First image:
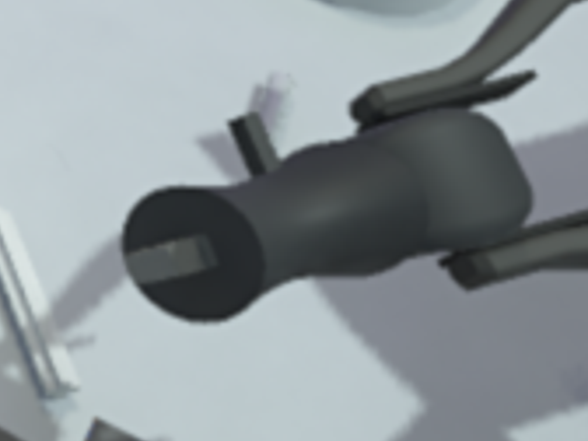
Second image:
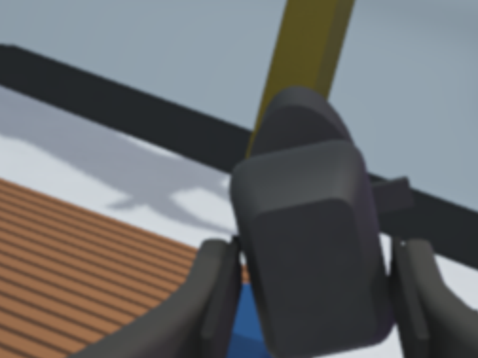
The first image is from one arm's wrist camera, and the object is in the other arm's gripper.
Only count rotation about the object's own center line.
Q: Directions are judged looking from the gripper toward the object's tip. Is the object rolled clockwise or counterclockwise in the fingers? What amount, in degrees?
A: Counterclockwise, 12°

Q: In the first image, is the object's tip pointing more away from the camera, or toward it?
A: Toward

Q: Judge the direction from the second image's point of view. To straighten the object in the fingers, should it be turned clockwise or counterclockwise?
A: Clockwise

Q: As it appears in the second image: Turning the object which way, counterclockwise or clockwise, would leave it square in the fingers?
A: Clockwise
